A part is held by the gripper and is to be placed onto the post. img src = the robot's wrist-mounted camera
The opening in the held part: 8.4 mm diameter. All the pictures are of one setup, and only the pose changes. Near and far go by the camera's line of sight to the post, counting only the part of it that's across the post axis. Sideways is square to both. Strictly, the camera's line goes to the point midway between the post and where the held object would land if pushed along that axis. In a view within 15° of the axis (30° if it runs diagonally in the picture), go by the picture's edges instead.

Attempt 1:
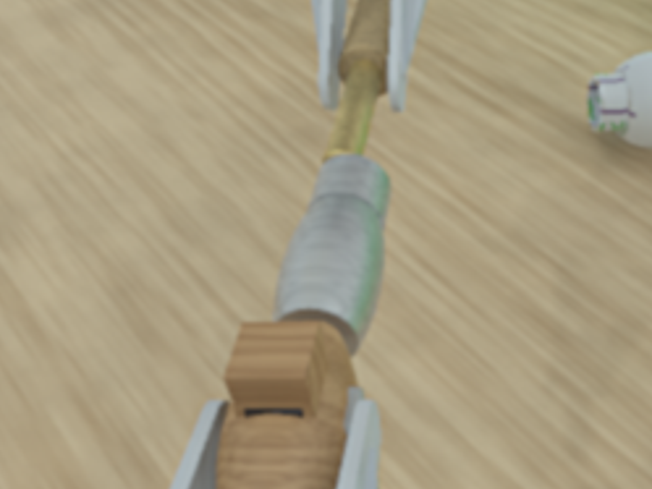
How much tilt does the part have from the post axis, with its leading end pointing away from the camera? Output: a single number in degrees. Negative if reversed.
0

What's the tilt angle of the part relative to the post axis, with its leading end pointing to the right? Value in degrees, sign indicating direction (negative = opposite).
0

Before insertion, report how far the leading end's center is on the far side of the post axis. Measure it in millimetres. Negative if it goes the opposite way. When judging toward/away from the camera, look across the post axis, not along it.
-4.2

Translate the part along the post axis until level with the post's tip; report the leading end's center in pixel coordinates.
[361, 157]

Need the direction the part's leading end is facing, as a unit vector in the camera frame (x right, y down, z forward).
[0.01, -0.72, 0.70]

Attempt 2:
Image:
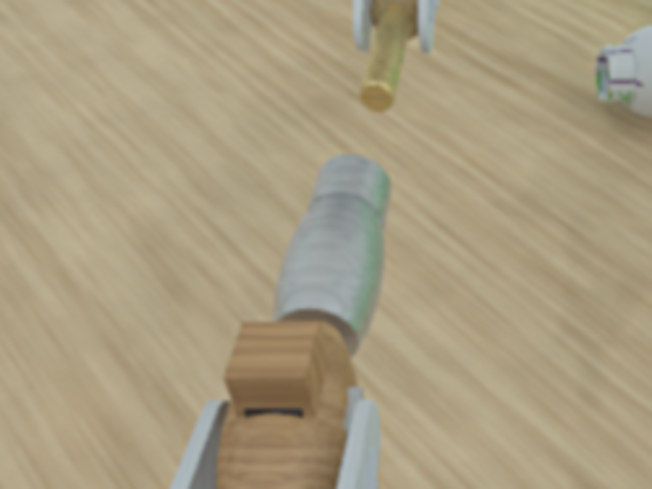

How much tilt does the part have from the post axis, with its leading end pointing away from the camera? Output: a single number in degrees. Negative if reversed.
0

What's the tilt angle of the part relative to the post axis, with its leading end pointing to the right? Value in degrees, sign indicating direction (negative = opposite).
0

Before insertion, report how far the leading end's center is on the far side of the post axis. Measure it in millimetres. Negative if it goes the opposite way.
0.0

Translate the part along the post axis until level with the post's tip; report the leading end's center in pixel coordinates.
[376, 98]

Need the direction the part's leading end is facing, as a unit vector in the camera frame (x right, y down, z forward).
[0.01, -0.72, 0.70]

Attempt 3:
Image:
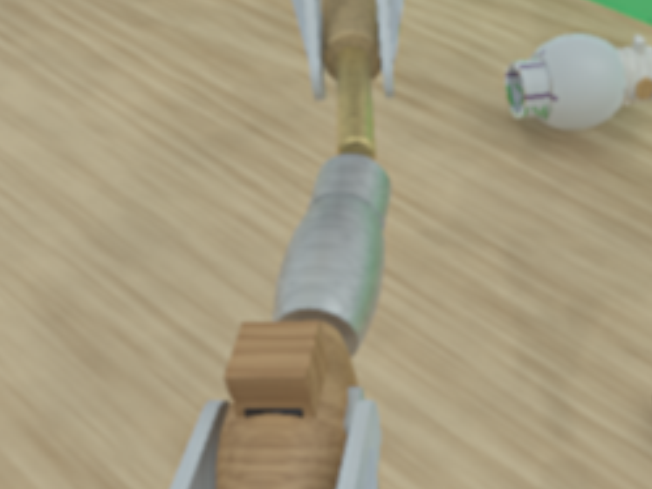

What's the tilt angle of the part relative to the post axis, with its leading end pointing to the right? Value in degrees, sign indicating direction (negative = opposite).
9

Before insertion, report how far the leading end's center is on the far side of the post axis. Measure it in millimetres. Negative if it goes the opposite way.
1.3

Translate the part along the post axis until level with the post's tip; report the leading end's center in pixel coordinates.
[353, 160]

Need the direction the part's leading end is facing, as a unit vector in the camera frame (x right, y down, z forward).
[0.01, -0.72, 0.70]

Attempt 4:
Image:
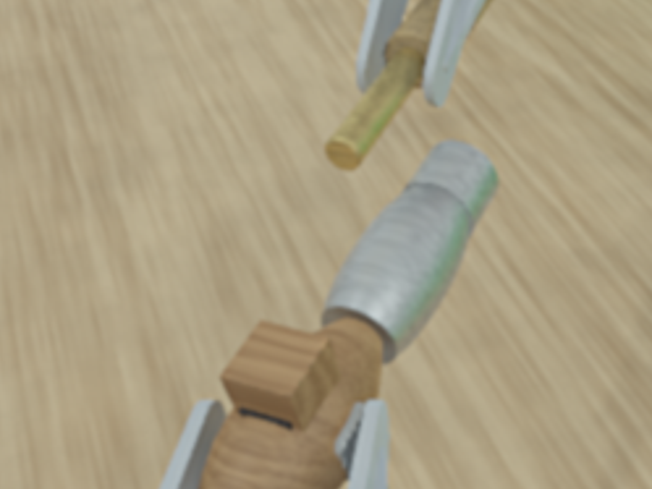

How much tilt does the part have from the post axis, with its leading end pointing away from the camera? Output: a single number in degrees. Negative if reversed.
-8

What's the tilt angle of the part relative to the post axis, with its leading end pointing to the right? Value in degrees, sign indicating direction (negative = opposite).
1

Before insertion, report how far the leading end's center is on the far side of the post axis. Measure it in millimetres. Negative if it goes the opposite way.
-15.4

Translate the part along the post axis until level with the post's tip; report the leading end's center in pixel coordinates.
[466, 167]

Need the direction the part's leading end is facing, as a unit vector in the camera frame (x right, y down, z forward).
[0.34, -0.73, 0.58]

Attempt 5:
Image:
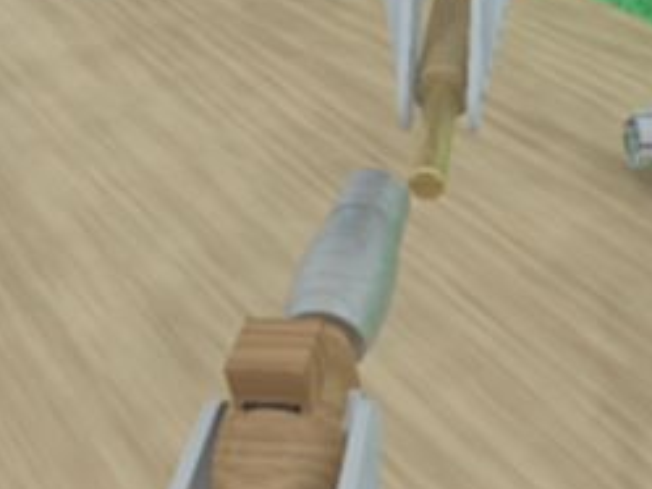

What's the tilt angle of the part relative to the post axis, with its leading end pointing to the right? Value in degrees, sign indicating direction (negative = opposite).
3

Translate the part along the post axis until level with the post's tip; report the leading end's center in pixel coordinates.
[378, 184]

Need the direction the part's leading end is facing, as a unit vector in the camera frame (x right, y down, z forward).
[0.07, -0.67, 0.74]

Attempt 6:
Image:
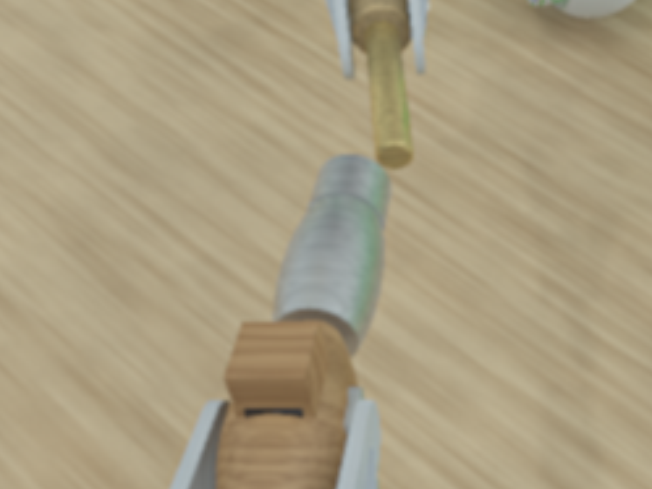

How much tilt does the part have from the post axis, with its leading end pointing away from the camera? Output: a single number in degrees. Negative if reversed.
10

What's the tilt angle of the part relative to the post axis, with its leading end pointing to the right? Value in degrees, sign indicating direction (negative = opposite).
10

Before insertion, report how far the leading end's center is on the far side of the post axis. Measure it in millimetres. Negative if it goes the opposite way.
1.0

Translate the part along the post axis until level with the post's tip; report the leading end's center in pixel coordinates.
[353, 163]

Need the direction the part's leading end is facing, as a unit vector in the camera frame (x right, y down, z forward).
[0.01, -0.72, 0.70]

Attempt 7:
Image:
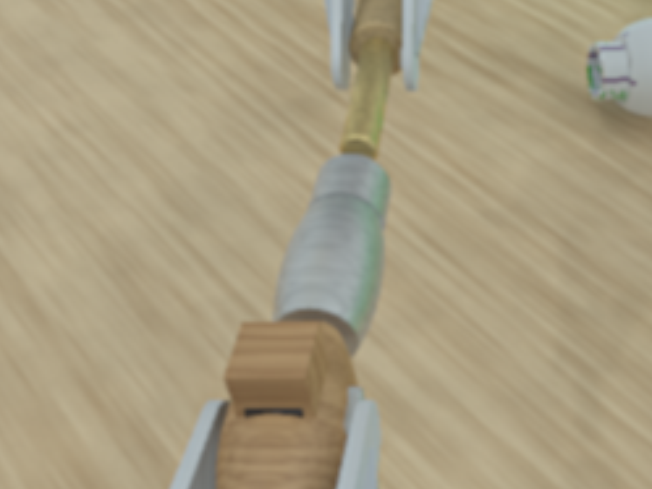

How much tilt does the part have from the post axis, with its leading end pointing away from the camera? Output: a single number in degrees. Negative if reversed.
2

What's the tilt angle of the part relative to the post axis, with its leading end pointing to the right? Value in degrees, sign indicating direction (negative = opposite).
2

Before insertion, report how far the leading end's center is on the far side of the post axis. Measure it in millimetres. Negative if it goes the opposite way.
1.3

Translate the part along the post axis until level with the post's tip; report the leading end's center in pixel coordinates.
[360, 158]

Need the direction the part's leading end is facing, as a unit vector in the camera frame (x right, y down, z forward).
[0.01, -0.72, 0.70]

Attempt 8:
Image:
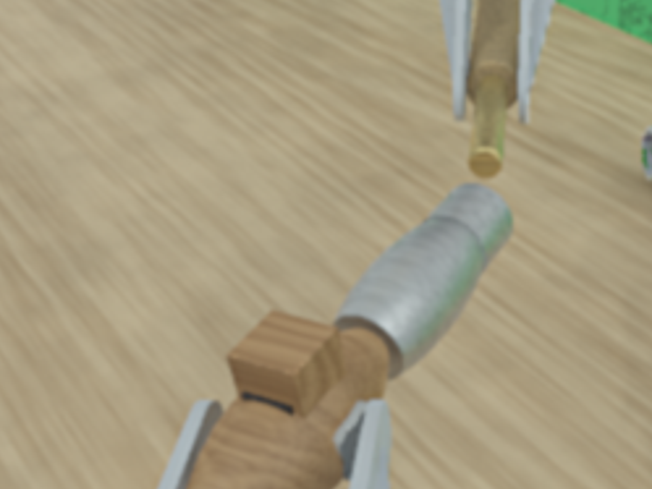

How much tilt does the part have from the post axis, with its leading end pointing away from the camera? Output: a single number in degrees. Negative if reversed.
-4

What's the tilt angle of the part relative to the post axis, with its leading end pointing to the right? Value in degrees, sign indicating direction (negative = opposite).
22

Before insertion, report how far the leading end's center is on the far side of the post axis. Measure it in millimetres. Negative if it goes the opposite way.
-3.4

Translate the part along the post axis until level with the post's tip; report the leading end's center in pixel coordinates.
[486, 150]

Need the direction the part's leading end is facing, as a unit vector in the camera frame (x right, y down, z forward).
[0.39, -0.61, 0.69]
